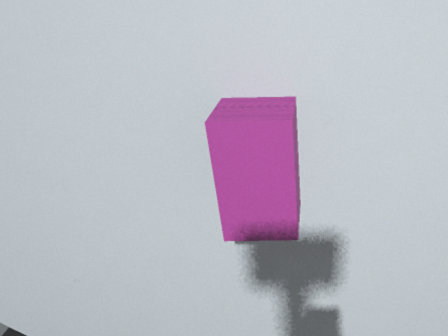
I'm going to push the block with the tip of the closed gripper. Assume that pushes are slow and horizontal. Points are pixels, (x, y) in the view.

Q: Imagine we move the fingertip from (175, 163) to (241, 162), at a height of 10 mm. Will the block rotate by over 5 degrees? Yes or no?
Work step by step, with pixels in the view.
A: In the view, it goes mostly right.
The center of mass is at (259, 169). Projected to the push's height, it's at (261, 162).
The push's line passes through the center of mass.
Pushing right, through the center of mass, slides it with almost no turn.
Answer: No
